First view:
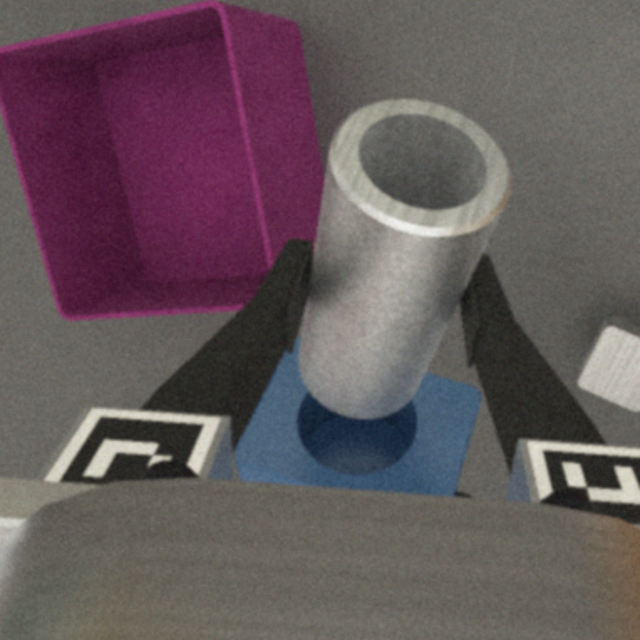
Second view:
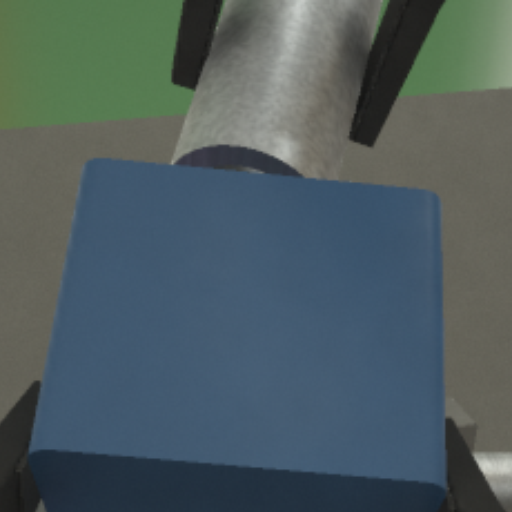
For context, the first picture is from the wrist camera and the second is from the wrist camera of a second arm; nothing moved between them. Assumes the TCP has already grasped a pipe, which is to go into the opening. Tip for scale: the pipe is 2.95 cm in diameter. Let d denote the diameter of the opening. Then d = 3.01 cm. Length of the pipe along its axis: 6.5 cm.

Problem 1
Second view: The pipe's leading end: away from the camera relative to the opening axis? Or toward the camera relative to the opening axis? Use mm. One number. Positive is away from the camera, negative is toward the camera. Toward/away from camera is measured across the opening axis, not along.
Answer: 6

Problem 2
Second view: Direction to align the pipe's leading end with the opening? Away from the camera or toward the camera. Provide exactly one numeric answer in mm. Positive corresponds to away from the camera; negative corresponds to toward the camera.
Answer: -6

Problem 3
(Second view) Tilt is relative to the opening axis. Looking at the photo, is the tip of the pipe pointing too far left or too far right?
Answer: It's pointing too far left.
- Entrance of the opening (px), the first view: [357, 419]
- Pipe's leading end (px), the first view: [361, 361]
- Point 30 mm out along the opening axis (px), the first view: [359, 349]
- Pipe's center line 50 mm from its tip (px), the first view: [404, 222]
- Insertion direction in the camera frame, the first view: [-0.06, 0.59, 0.80]
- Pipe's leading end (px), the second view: [244, 209]
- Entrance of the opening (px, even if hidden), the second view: [247, 263]
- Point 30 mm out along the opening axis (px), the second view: [259, 129]
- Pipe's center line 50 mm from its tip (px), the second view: [302, 12]
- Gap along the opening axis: 17 mm
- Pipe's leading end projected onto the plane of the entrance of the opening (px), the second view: [237, 285]
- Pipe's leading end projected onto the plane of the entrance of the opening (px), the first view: [360, 399]

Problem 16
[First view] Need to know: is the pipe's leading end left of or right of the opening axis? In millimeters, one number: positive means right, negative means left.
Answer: 1

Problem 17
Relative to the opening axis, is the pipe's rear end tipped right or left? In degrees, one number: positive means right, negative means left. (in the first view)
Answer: 8

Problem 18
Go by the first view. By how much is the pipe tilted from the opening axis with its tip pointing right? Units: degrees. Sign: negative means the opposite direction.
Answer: -8
